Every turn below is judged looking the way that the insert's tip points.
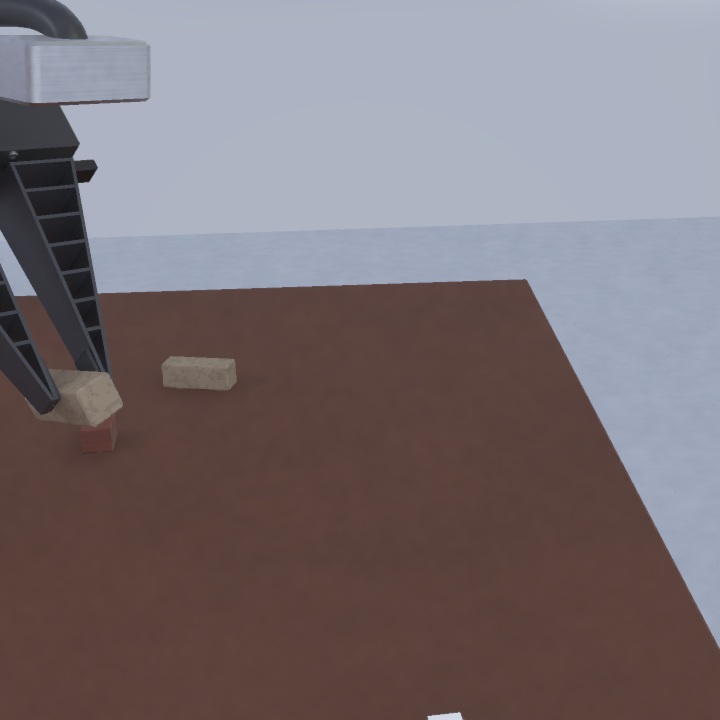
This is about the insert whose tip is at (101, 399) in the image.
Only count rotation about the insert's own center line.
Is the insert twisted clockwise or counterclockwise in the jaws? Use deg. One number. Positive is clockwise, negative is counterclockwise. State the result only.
20
